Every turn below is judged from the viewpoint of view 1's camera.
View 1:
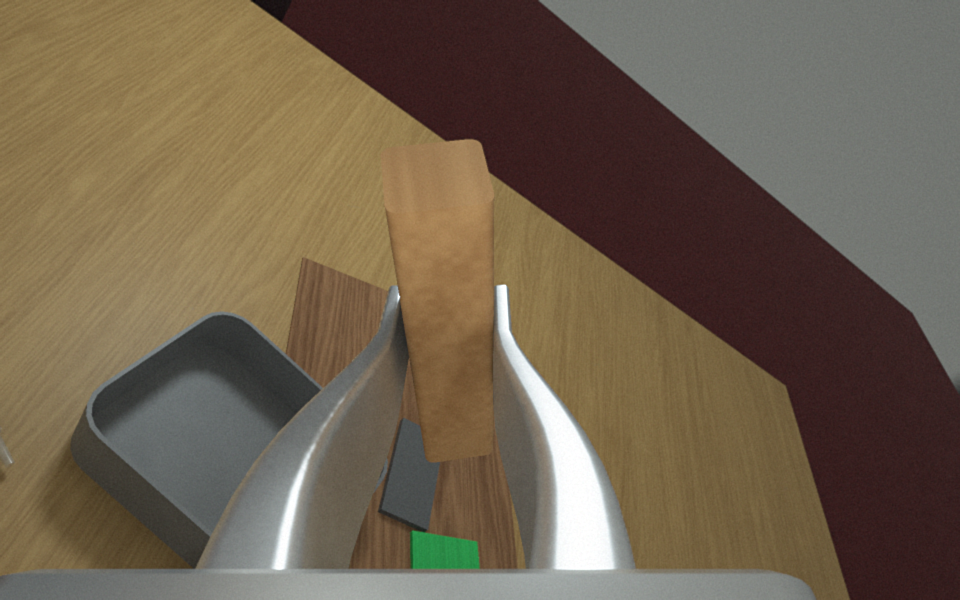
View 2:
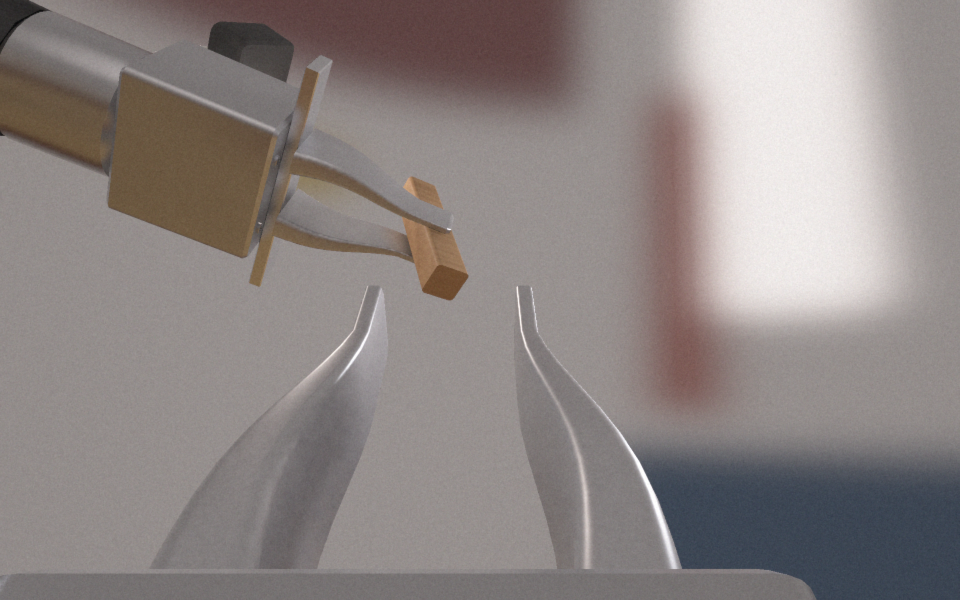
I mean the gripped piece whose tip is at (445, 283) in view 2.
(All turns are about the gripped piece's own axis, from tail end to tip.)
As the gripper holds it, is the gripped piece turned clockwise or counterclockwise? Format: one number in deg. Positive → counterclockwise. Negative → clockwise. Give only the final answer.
9

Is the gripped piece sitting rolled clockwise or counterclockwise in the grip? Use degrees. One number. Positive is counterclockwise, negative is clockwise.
9
